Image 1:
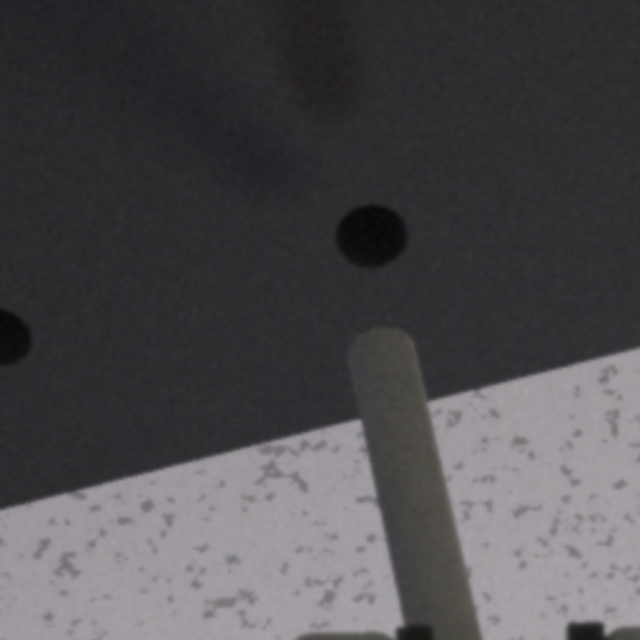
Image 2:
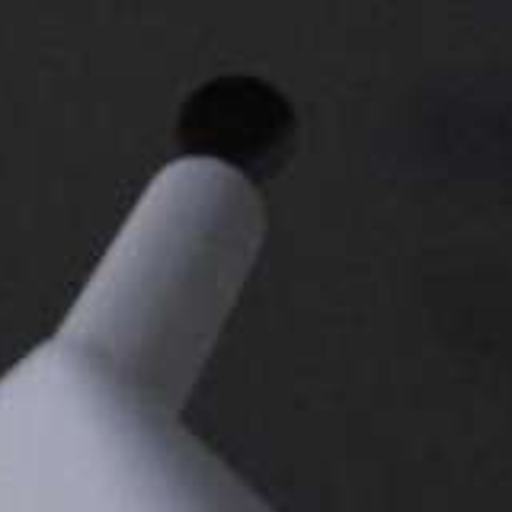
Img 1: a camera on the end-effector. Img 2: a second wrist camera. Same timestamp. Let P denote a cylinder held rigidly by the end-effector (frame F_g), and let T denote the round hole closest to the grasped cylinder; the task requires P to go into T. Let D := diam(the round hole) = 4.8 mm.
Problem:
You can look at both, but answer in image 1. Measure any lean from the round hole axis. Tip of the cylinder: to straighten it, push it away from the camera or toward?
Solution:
Away

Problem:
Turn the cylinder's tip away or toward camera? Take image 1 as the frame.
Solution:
away

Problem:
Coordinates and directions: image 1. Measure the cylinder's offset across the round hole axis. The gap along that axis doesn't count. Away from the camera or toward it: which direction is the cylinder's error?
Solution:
Away from the camera.

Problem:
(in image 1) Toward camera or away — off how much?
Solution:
1 mm away from the camera.

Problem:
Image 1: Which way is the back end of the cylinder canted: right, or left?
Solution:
It's canted right.

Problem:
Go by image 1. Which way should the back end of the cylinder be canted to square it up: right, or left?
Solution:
It should be canted left.
